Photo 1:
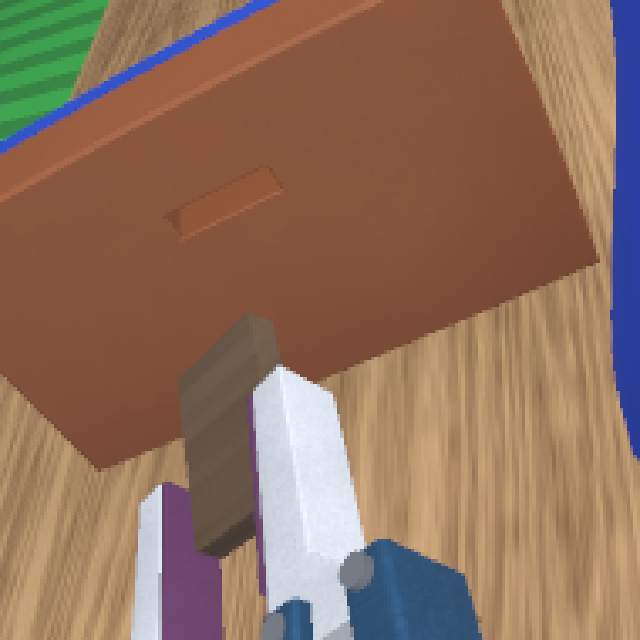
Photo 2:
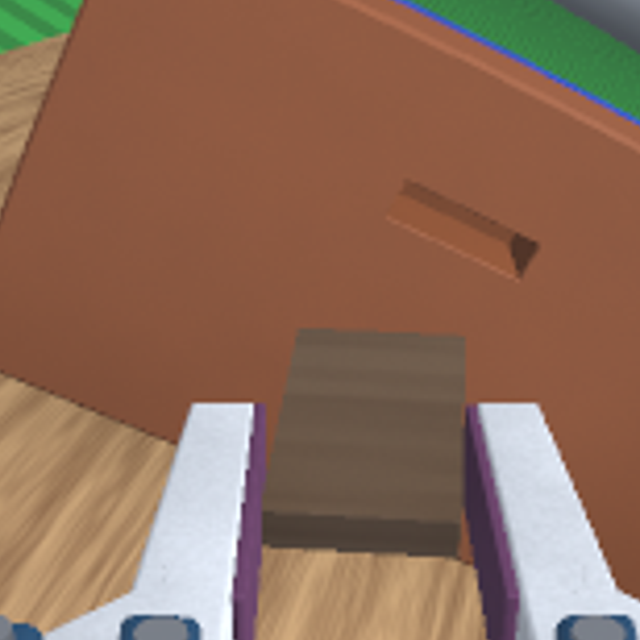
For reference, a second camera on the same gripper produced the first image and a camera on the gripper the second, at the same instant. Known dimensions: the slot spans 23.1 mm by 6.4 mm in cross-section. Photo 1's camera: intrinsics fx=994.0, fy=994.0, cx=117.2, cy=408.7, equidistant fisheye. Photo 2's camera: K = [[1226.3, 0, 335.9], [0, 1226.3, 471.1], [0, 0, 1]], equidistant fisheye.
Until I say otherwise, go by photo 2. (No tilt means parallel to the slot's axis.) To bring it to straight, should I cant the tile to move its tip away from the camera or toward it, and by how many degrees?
Tip away from the camera, 7°
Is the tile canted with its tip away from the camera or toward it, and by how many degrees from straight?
Tip toward the camera, 7°
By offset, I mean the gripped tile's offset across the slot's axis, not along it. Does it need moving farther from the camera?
No.
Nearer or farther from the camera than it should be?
farther
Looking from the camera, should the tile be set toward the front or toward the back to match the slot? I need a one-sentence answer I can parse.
It should be set toward the front.
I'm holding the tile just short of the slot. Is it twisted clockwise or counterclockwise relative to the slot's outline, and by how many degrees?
Counterclockwise, 25 degrees.
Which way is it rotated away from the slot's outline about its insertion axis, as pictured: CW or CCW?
CCW
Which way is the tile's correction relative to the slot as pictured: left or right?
Right
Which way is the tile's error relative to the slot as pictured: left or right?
Left
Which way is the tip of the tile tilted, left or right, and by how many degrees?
Right, 6 degrees
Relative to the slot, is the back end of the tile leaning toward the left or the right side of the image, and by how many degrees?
Toward the left side, 6 degrees
